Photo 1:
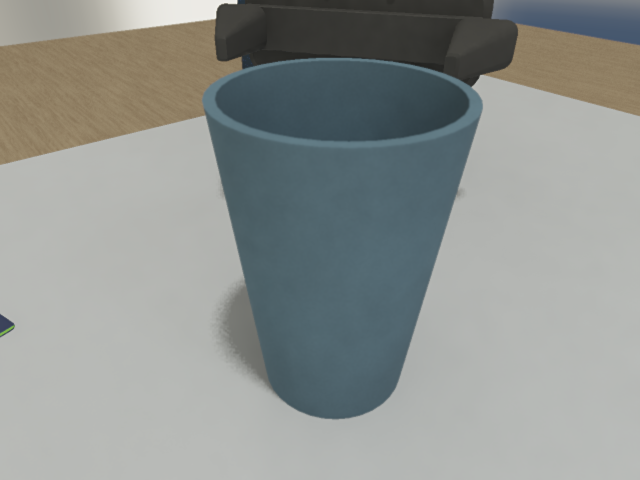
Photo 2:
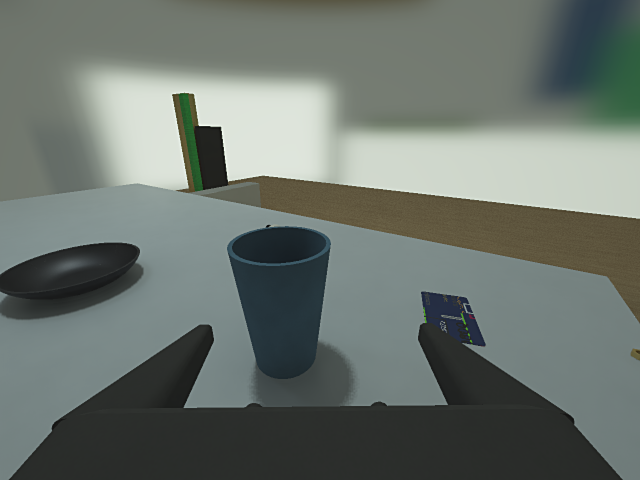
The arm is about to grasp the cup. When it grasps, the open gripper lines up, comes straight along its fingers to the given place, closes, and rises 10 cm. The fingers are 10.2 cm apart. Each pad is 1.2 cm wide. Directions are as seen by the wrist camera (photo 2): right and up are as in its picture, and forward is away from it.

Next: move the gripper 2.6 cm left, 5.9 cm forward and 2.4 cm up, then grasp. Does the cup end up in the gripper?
No

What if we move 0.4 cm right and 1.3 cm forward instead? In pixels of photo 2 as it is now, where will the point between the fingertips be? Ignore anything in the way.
(324, 324)

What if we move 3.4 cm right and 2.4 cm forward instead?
(374, 318)

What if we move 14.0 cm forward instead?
(318, 284)

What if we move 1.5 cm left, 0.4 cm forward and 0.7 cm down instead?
(286, 342)

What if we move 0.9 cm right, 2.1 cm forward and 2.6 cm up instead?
(333, 275)

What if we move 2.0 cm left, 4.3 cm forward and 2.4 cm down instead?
(286, 347)

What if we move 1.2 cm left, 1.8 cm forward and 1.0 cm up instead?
(295, 303)

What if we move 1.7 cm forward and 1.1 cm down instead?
(316, 341)
